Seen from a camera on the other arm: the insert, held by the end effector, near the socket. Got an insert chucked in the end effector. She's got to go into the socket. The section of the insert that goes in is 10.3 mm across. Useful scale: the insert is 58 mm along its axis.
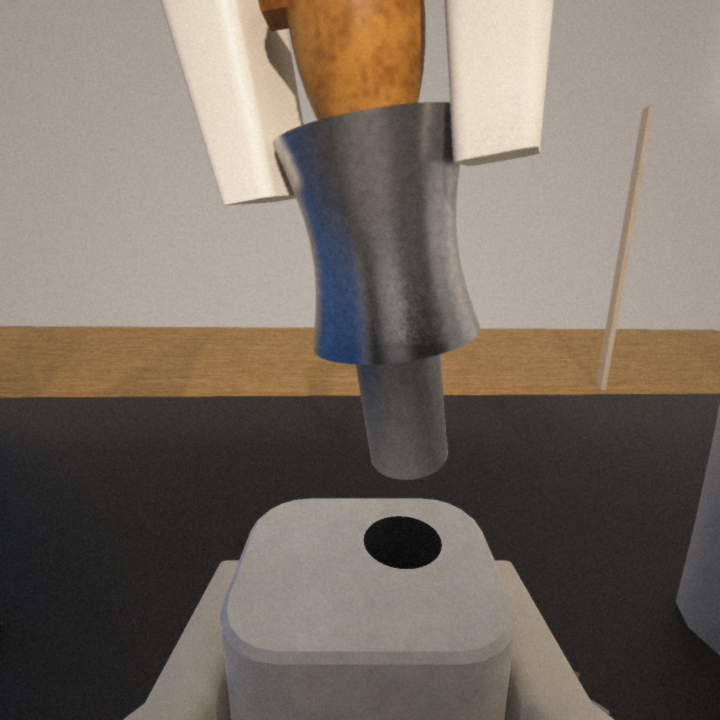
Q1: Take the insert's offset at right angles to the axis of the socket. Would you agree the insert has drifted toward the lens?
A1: Yes
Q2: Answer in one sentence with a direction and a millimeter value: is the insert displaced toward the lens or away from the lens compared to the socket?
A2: It is displaced 3.1 mm toward the lens.
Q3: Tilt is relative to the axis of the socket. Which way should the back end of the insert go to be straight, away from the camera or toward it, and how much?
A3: Away from the camera, 6 degrees.
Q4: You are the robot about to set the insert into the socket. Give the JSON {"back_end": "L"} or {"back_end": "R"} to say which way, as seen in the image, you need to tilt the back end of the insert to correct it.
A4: {"back_end": "R"}
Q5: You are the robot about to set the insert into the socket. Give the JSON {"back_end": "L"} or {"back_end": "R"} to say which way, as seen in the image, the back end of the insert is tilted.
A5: {"back_end": "L"}
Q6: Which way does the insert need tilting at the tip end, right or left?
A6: Left
